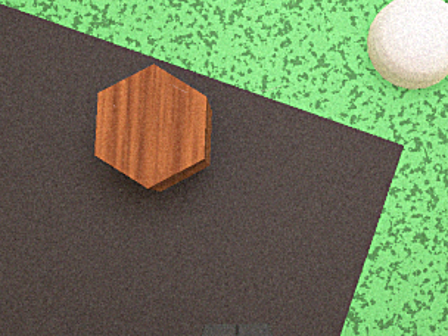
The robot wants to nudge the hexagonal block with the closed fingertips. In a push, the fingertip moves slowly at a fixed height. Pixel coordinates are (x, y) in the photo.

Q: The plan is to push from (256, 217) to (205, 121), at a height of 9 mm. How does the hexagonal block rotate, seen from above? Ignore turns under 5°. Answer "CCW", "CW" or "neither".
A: CCW

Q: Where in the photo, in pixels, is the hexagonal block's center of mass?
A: (157, 131)
